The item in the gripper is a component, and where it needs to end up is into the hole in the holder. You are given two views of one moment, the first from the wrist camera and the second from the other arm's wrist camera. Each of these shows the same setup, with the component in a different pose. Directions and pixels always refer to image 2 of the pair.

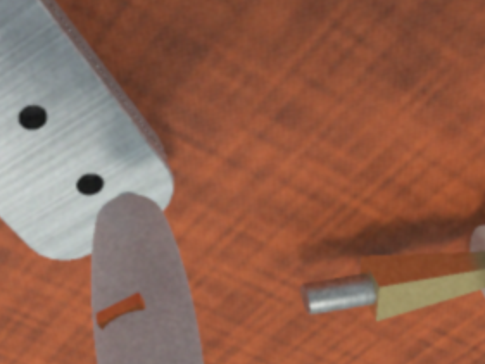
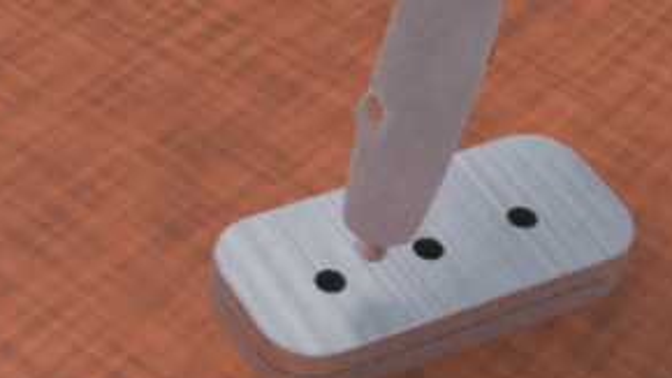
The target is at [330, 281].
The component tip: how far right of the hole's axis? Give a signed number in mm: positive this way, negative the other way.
4.6
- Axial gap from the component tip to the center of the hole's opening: 11.2 mm

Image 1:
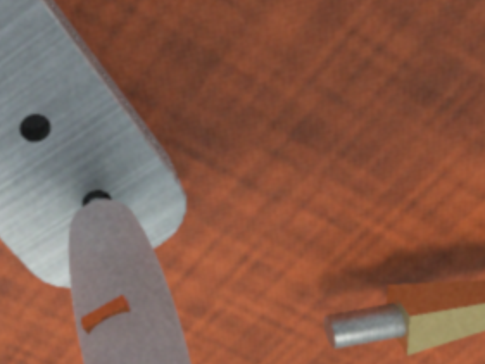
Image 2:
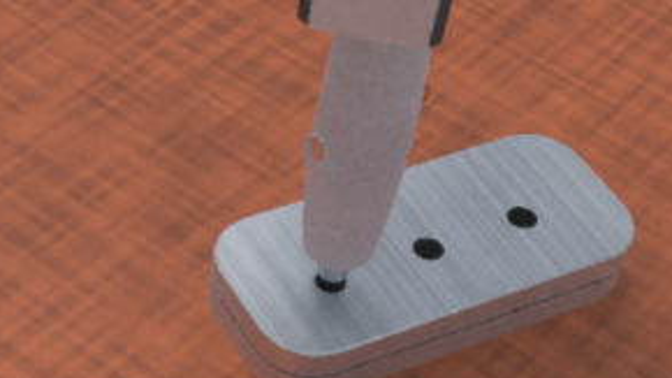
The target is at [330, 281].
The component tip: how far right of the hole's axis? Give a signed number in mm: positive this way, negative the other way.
0.0
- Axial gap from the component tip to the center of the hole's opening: 2.1 mm
